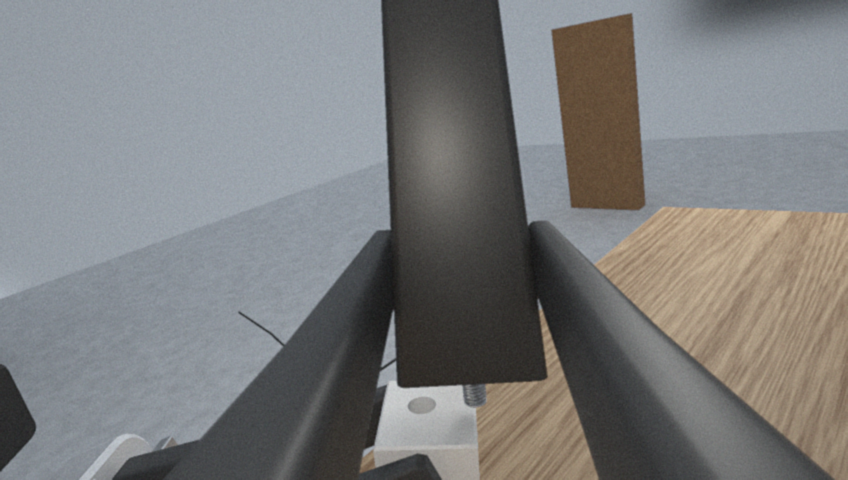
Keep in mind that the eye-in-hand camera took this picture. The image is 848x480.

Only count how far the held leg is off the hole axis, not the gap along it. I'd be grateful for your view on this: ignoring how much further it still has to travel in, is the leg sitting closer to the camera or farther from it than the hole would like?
closer
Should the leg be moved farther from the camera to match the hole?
Yes
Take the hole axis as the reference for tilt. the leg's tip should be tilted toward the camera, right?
no
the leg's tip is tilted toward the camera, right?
yes
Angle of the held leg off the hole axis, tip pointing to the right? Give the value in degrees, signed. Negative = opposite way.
1
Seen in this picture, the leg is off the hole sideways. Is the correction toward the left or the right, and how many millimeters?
Toward the left, 13.8 mm
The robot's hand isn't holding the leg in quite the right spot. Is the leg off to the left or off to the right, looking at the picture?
It's off to the right.
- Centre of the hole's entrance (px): [421, 405]
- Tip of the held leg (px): [475, 402]
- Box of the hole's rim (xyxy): [407, 396, 436, 414]
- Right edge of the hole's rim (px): [436, 404]
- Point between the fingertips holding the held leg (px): [462, 250]
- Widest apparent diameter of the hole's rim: 29 px
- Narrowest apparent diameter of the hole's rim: 17 px
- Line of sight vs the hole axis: 55 degrees
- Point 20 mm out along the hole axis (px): [415, 337]
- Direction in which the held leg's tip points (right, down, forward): [0.10, 0.97, 0.22]
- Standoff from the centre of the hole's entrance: 2.7 mm
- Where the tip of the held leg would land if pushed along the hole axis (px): [475, 411]
